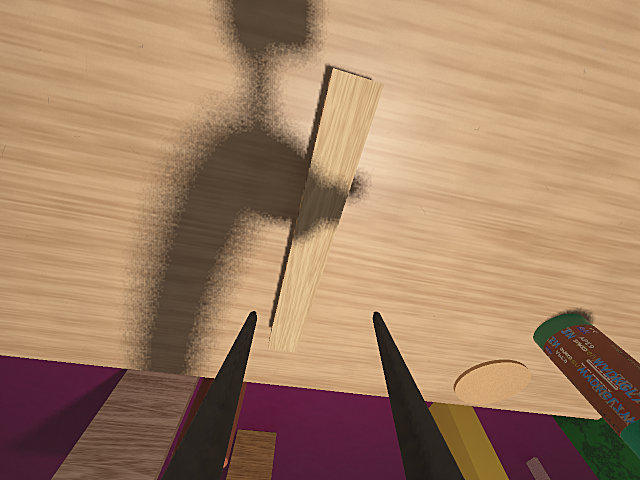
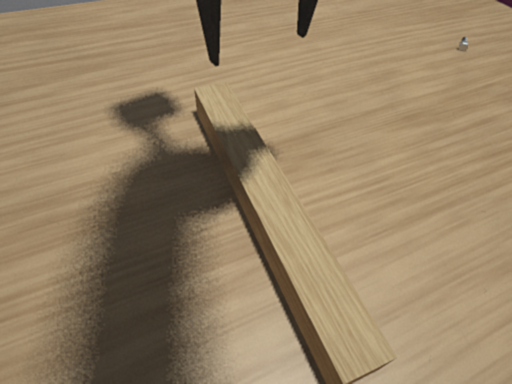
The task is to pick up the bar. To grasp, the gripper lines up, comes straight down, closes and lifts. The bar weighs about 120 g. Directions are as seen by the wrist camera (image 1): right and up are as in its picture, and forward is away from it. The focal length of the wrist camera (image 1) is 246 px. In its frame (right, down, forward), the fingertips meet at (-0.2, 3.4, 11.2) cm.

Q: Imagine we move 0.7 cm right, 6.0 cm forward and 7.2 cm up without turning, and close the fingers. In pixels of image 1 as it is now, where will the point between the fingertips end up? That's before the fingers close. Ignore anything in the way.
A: (326, 186)

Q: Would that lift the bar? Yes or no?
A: Yes

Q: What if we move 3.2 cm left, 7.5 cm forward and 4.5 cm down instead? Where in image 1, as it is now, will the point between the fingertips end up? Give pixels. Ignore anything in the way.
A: (275, 344)

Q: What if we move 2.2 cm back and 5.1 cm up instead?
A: (313, 195)

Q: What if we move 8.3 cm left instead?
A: (132, 315)

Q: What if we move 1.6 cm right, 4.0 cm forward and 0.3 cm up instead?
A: (342, 290)
